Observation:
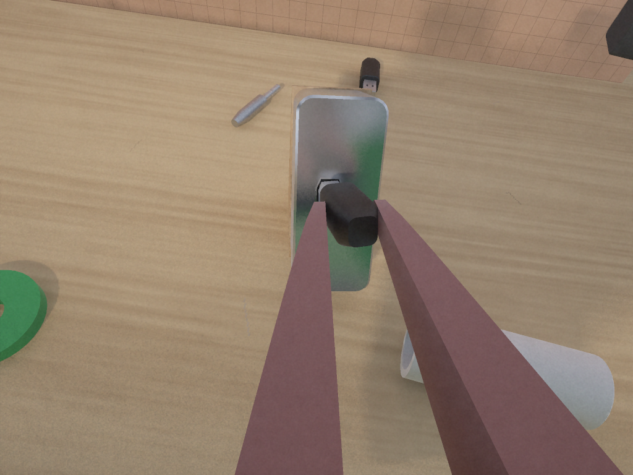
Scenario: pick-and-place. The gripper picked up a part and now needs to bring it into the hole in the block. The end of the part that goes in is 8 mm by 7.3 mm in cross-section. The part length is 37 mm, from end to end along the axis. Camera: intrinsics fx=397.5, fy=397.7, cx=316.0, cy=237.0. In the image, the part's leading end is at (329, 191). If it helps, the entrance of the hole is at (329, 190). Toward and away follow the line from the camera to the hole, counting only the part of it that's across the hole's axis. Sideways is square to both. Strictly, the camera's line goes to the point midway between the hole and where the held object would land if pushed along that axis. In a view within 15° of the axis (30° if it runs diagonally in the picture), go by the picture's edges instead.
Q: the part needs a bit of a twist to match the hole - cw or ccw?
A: cw
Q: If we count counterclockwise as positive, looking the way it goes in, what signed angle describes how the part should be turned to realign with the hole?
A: -5°
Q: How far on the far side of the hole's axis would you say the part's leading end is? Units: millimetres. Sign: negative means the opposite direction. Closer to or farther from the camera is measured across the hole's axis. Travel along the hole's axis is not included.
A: +0.1
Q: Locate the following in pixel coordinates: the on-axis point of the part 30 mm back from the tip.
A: (355, 222)
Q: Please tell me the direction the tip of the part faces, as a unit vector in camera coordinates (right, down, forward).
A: [-0.21, -0.39, 0.89]
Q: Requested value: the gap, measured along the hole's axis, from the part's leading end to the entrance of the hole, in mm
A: 0.6 mm
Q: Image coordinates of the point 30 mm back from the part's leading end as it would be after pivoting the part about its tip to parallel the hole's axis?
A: (341, 223)
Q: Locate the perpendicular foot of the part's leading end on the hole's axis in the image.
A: (329, 190)
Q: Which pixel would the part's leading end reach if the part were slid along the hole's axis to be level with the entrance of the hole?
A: (329, 190)
